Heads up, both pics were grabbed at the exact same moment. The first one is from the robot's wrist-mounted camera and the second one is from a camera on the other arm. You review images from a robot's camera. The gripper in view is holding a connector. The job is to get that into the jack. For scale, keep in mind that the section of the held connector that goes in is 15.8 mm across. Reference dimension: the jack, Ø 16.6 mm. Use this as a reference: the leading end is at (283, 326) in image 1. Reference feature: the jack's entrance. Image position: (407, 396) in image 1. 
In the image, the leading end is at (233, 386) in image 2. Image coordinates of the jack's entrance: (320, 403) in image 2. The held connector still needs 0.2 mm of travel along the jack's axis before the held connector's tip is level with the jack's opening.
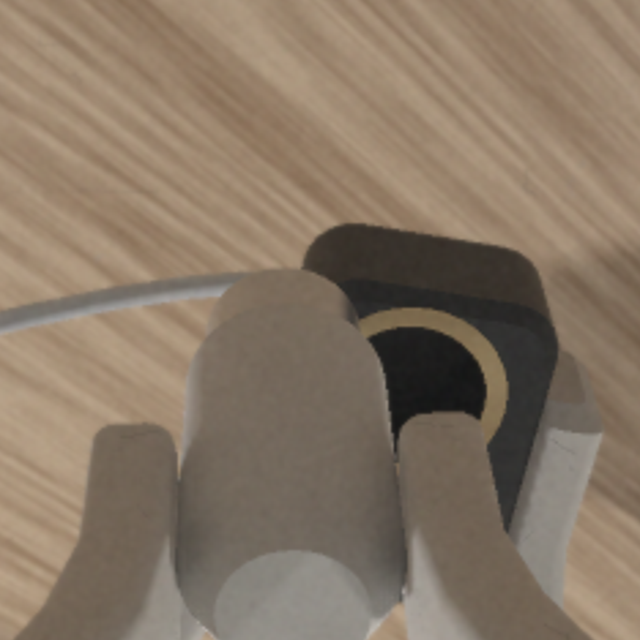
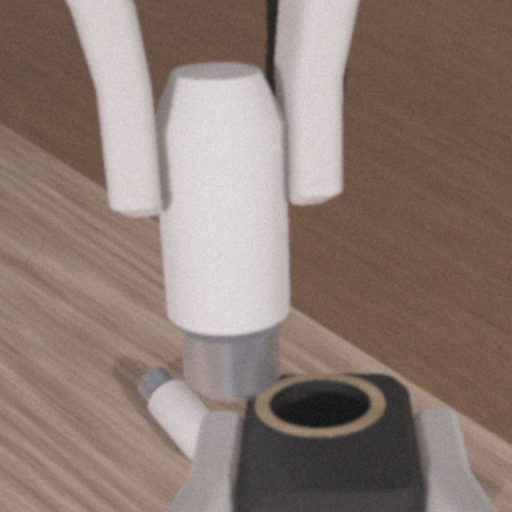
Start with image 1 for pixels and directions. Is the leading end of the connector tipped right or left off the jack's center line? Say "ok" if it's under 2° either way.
ok
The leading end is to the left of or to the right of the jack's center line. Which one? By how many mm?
left, 12.4 mm
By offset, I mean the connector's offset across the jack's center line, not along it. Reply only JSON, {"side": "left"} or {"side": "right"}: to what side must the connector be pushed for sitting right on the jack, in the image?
{"side": "right"}
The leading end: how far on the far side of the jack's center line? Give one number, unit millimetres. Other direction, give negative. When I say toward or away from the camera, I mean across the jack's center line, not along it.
-9.4
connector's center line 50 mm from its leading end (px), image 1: (292, 609)
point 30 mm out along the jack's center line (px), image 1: (428, 554)
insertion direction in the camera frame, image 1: [0.01, -0.48, 0.88]
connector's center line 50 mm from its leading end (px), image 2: (216, 77)
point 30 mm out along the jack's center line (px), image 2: (316, 224)
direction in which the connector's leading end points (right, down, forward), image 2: [0.01, 0.88, 0.48]
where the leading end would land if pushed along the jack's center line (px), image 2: (233, 387)
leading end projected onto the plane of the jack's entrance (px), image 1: (283, 325)
